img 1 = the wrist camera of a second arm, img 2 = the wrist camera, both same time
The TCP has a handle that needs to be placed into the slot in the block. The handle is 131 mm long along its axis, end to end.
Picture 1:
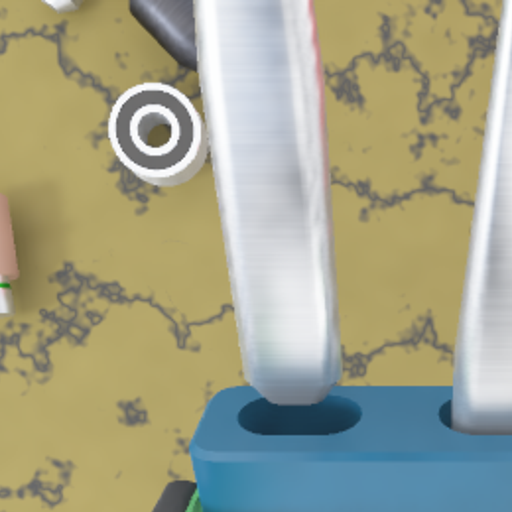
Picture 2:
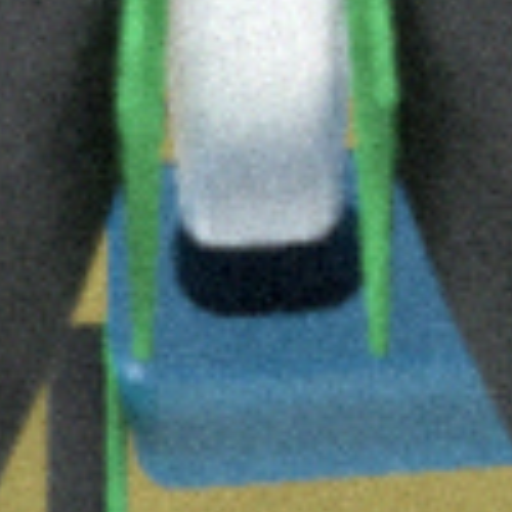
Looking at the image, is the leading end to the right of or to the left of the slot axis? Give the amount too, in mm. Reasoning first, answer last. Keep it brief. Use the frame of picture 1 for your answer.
Leading end at (296, 396), slot at (300, 414)
Gap along the axis ≈ 1.5 mm
Pushed straight in, it lands at (297, 405)
Its miss has a component of 1.8 px to the left
Scale that way ≈ 6.45 px/mm
Offset = 1.8 / 6.45 = 0.3 mm
Final answer: left, 0.3 mm
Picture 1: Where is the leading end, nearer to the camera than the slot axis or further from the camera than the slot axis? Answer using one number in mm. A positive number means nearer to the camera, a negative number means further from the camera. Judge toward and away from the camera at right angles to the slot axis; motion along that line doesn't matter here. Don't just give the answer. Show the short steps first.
Picture 1: leading end at (296, 396), slot at (300, 414)
Picture 2: leading end at (261, 218), slot at (272, 252)
Let g be the gap along the axis, d the offset away from picture 1's camera, and s the offset to the right in picture 1
s ≈ -0.3 mm
In picture 1 it looks 2.8 mm out along the axis: 0.86 g + 0.51 d = 2.8
In picture 2 it looks 3.1 mm out along the axis: 0.33 g + 0.92 d + 0.23 s = 3.1
Solving: g = 1.5 mm, d = 2.9 mm
Final answer: -2.9
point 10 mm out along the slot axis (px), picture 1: (293, 356)
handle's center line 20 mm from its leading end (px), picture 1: (283, 273)
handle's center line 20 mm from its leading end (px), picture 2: (260, 134)
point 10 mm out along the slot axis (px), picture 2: (272, 214)
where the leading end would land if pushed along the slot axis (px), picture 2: (261, 223)
